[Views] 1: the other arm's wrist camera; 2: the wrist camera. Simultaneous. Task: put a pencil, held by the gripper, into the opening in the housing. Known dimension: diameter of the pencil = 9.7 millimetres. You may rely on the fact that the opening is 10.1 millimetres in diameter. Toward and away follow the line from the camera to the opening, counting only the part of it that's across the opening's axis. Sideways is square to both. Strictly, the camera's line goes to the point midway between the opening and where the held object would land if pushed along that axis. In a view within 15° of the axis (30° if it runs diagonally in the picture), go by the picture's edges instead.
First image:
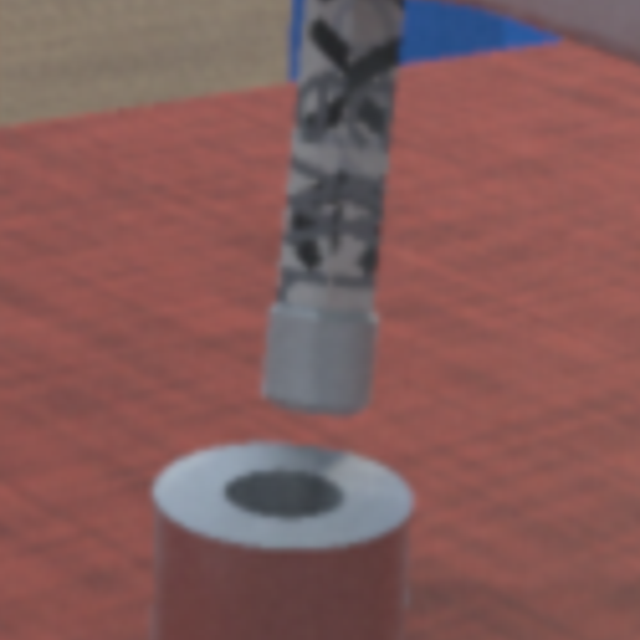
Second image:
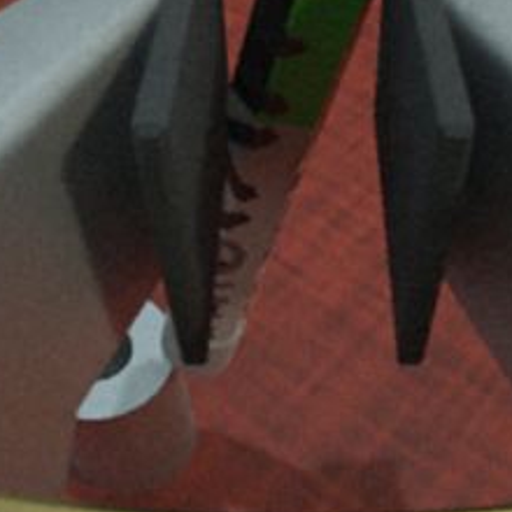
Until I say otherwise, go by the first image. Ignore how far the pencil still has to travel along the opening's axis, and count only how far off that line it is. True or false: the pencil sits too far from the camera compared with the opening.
True
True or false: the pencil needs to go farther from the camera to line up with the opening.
False
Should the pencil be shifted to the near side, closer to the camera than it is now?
Yes
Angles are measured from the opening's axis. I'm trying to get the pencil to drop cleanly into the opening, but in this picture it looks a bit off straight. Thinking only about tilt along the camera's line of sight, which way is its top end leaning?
Away from the camera
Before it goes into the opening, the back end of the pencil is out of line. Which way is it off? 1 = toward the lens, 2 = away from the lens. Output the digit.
2
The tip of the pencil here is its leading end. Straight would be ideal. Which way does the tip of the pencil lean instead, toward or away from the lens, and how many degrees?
Toward the lens, 15°
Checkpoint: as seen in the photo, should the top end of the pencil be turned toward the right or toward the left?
left
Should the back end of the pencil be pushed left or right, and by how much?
Left, 3°
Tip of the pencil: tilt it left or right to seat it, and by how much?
Right by 3°
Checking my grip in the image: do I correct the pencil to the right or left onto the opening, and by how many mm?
Left, 2.3 mm
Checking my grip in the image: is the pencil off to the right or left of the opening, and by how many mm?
Right, 2.3 mm
